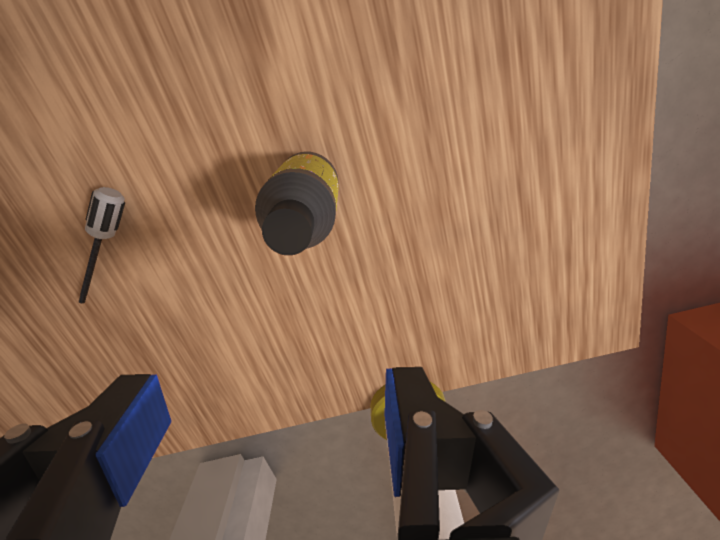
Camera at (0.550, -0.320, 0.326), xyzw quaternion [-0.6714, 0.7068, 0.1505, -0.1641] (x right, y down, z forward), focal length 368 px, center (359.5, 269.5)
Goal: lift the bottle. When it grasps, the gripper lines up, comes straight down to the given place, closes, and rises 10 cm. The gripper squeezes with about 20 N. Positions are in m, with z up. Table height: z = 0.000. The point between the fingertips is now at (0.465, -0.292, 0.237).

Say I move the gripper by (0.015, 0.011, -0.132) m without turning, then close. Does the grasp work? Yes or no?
Yes
